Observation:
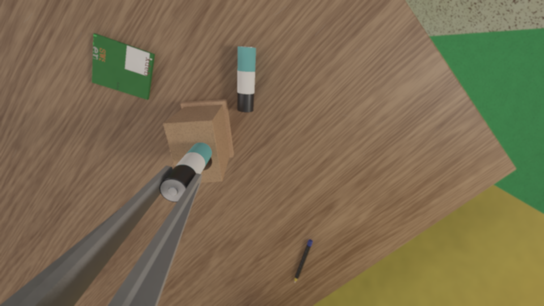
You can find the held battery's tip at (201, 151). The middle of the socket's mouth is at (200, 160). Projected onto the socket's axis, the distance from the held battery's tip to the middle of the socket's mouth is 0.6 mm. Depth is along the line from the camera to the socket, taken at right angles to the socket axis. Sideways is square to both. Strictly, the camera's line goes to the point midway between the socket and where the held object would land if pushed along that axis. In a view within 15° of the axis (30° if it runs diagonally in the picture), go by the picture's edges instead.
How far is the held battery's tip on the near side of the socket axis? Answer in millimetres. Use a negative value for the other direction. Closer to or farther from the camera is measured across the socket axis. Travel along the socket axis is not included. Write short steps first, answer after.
Leading end at (201, 151), socket at (200, 160)
Gap along the axis ≈ 0.6 mm
Pushed straight in, it lands at (202, 151)
Its miss has a component of 9.0 px to the near side
Scale that way ≈ 0.96 px/mm
Offset = 9.0 / 0.96 = 9.4 mm
So: 9.4
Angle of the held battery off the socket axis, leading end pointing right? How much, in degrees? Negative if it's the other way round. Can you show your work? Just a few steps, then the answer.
Leading end at (201, 151)
50 mm back along its center line: (181, 179)
If it were straight, that would be at (185, 180)
The difference has a component of 4.1 px left
At about 1.47 px/mm, that's 4.1 / 1.47 = 2.8 mm
Its back end leans asin(2.8 / 50) = 3° that way, so its leading end points right
So: 3
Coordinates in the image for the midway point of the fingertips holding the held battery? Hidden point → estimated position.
(184, 175)
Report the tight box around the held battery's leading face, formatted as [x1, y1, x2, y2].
[191, 142, 211, 160]
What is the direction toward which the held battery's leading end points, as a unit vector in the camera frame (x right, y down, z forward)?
[0.00, -0.39, 0.92]
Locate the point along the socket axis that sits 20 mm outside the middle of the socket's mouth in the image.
(195, 171)
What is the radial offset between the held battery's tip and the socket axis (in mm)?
9.9
